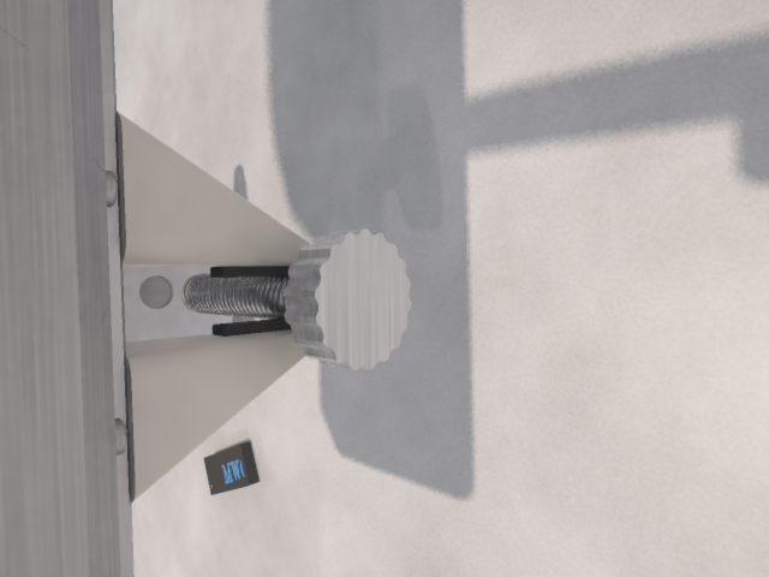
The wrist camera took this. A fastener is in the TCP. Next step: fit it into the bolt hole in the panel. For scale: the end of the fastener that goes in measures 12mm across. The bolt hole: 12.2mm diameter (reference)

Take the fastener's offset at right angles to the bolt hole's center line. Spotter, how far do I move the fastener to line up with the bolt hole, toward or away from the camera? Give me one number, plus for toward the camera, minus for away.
-3.7 mm
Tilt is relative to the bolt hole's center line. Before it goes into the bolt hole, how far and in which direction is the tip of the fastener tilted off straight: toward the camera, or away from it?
4° toward the camera
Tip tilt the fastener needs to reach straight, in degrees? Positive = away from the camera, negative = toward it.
+4°
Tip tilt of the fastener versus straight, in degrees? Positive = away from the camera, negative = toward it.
-4°
